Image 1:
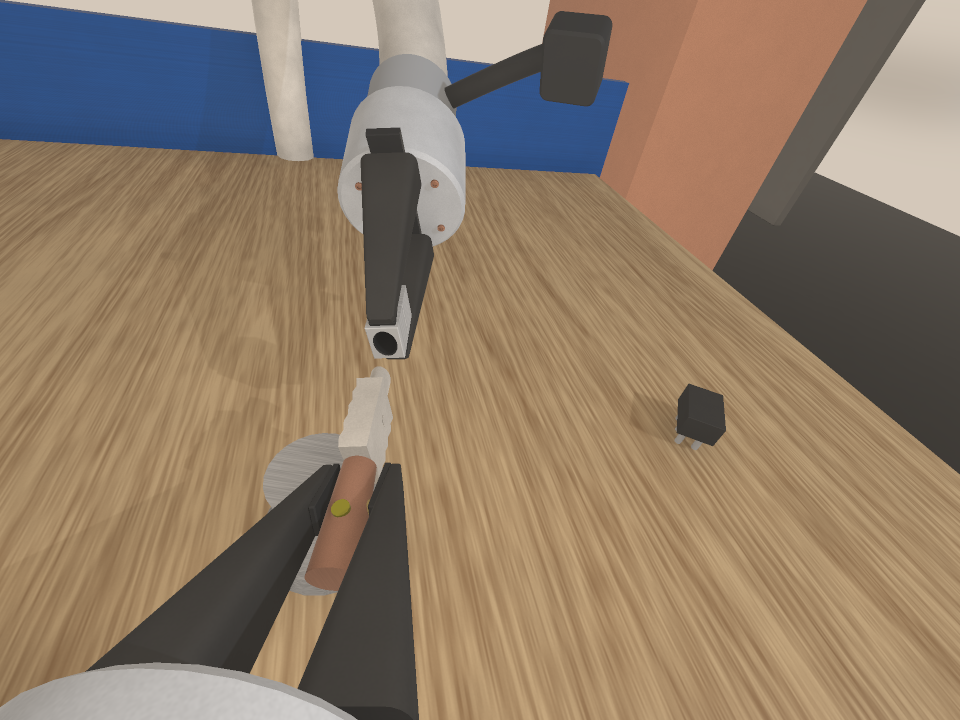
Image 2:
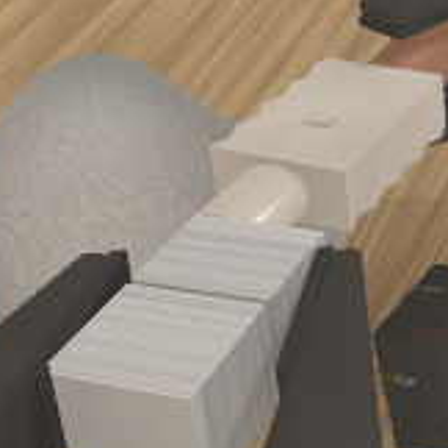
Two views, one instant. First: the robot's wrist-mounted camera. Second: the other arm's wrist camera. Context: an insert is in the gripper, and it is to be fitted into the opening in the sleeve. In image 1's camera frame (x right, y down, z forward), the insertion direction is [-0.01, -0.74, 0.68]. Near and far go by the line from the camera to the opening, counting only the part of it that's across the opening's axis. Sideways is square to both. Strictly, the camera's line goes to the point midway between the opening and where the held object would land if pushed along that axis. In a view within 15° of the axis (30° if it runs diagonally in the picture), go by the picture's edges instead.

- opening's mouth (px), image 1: (385, 343)
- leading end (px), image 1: (381, 376)
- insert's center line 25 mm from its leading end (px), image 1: (372, 412)
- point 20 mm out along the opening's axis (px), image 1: (379, 373)
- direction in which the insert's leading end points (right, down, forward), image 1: [-0.02, -0.65, 0.76]
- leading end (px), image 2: (223, 239)
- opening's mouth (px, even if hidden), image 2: (266, 267)
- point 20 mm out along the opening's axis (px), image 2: (325, 197)
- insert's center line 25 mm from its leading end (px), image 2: (308, 162)
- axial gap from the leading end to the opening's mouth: 9.7 mm
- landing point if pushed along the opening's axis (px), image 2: (190, 274)
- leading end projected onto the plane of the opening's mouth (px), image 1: (384, 362)
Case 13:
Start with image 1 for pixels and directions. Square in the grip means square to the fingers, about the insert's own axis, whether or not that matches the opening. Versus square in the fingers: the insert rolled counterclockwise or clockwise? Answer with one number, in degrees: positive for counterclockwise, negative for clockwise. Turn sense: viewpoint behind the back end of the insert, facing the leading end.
0
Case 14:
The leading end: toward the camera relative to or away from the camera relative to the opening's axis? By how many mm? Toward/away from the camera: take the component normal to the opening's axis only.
away, 13.9 mm
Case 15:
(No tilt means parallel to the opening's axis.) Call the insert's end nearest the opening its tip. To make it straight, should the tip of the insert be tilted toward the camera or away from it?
The tip should be tilted 6° toward the camera.
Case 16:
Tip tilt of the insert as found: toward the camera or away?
As found, the tip is tilted 6° away from the camera.
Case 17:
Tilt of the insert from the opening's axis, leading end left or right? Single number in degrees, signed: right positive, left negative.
1
